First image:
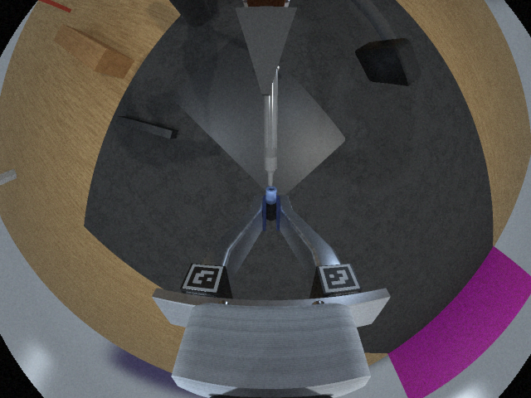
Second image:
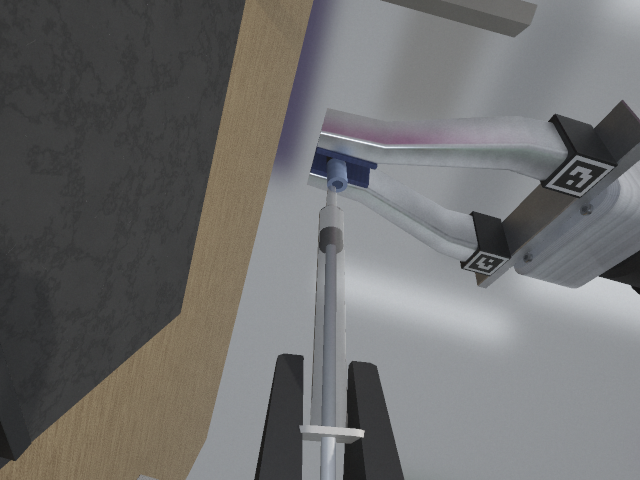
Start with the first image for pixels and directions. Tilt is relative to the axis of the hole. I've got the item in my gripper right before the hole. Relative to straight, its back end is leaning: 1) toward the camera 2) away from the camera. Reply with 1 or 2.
2

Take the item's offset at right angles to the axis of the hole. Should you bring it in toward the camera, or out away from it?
In toward the camera
